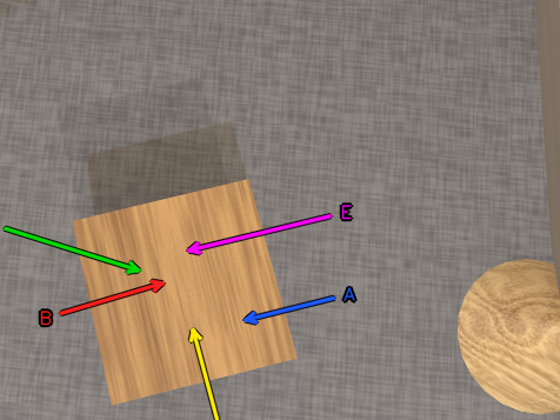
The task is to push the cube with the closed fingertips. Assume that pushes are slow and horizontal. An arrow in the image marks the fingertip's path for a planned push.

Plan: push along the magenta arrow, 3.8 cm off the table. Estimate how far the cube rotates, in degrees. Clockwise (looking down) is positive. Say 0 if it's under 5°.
-21
